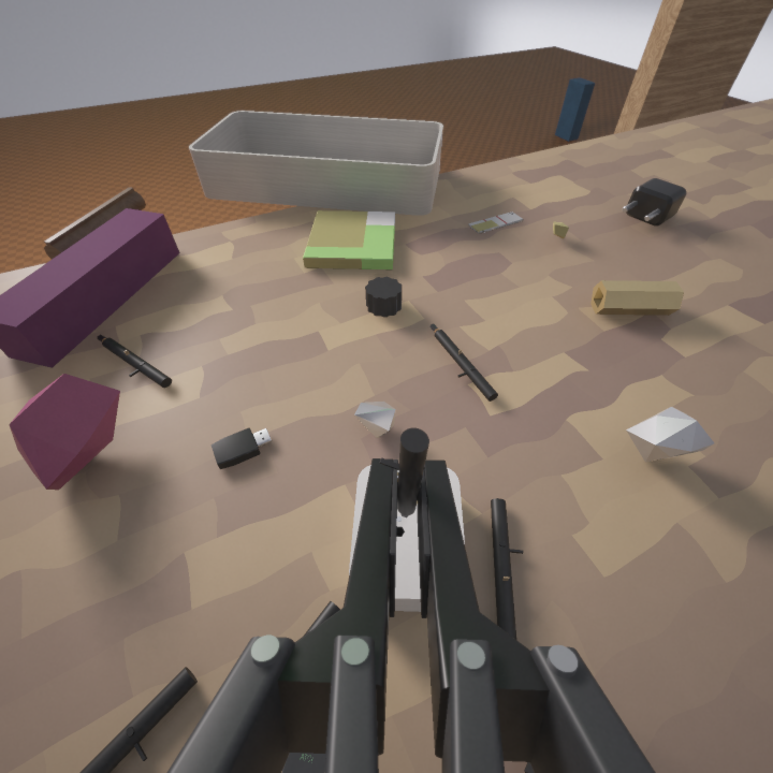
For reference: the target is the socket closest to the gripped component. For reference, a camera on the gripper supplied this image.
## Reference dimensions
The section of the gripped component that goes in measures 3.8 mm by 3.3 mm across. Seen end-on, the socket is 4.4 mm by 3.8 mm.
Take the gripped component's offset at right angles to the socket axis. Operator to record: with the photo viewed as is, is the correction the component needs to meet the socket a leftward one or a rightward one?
Leftward

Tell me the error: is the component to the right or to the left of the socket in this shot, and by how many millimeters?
To the right, 2 millimeters

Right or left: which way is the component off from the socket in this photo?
It's off to the right.

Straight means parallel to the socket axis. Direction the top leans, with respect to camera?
Toward the camera.

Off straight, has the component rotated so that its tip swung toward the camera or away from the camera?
Away from the camera

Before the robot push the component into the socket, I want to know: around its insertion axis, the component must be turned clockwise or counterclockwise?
Counterclockwise

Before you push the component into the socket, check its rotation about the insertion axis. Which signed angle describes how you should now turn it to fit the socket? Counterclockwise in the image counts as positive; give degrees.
+19°

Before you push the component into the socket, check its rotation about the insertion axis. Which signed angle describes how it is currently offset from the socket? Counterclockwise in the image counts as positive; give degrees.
-19°
